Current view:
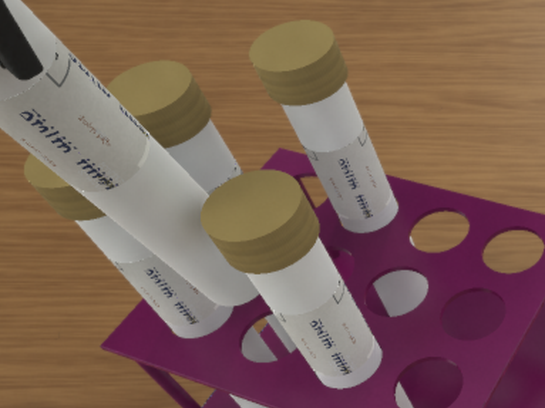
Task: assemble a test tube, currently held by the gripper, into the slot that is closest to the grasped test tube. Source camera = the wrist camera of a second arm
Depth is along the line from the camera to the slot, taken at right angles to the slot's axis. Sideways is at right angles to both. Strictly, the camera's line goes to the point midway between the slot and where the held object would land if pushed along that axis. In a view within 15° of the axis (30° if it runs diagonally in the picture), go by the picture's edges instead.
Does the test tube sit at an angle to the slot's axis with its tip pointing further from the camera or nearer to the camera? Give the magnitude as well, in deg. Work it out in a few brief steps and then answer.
If it were straight, the test tube would be seen about 48° from end-on
It's seen about 39° from end-on
Its rear end leans 48 - 39 = 9° nearer to the camera, so its tip points further from the camera
Answer: 9 deg further
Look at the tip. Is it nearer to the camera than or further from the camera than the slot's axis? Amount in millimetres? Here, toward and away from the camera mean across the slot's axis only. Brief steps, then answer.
Tip at (238, 276), slot at (272, 335)
Gap along the axis ≈ 26.9 mm
Pushed straight in, it lands at (275, 328)
Its miss has a component of 3.7 px further from the camera
Scale that way ≈ 2.24 px/mm
Offset = 3.7 / 2.24 = 1.7 mm
Answer: 1.7 mm further
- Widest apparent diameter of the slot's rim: 71 px
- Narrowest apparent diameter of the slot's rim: 48 px
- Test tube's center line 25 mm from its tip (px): (193, 235)
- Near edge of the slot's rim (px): (287, 355)
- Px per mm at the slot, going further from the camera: 2.2
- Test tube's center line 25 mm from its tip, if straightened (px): (197, 219)
